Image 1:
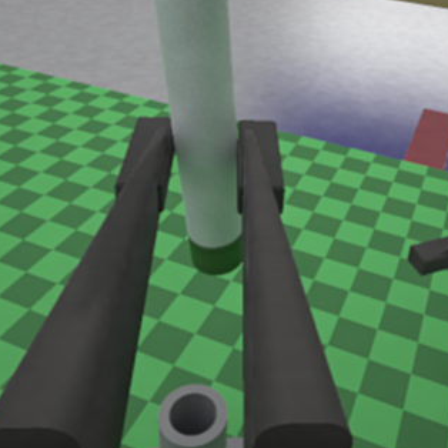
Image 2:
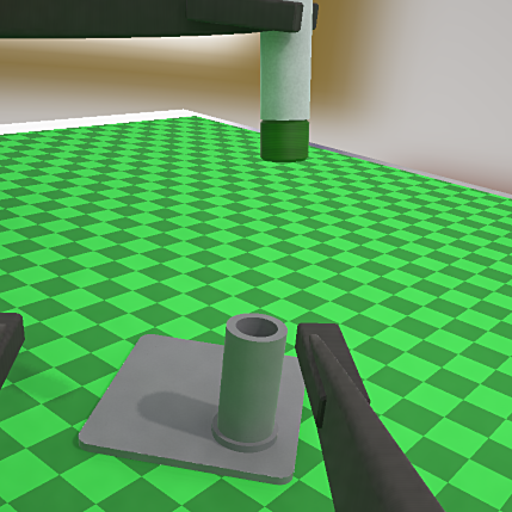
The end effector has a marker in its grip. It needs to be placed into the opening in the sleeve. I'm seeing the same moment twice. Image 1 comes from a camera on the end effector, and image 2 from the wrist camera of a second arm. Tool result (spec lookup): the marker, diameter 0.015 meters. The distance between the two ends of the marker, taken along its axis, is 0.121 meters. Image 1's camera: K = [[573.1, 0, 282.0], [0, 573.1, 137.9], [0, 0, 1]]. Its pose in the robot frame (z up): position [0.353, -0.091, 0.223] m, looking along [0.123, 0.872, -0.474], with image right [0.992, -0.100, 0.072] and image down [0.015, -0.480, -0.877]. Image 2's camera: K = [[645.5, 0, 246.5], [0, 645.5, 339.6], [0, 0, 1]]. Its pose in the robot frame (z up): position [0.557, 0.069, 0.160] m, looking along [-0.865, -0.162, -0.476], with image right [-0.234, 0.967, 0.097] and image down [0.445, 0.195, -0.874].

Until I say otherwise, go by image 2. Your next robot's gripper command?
Tilt the marker's top 6 deg right and 6 deg closer to the camera, pivoting on its bottom. Move the marker 2.4 mm left and 7.5 mm farther from the camera. Then guide it straight in.
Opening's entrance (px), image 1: [193, 413]
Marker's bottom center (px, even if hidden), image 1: [218, 257]
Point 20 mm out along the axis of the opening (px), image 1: [193, 372]
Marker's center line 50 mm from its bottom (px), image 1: [202, 110]
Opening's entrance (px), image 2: [256, 326]
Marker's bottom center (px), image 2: [284, 160]
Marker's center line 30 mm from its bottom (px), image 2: [285, 54]
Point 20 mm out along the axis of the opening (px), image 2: [262, 276]
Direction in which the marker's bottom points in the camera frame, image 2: [0.01, 0.93, 0.37]
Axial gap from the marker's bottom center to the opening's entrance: 62.9 mm
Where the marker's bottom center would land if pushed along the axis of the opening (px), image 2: [262, 337]
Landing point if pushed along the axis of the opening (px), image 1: [214, 403]
